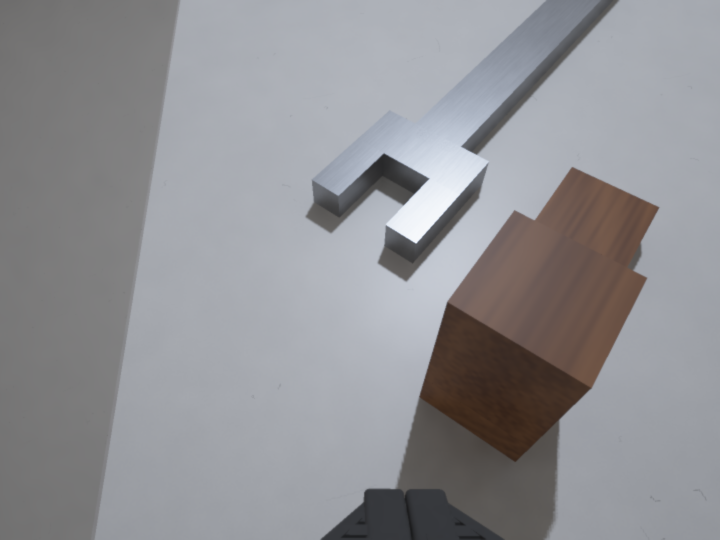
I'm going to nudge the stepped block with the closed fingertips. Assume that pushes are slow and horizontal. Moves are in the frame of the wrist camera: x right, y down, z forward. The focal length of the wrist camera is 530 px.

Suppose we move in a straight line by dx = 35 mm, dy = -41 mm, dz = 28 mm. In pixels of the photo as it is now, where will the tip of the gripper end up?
(532, 313)

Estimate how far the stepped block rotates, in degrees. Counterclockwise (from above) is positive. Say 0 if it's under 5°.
0

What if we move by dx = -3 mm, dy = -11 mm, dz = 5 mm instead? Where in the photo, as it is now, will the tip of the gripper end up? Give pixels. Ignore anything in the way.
(388, 463)

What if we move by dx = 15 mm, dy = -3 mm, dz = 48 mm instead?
(440, 437)

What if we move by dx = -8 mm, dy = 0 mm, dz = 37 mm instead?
(365, 461)

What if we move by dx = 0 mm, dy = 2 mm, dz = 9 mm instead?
(400, 519)

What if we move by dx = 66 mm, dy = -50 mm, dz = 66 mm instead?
(586, 276)
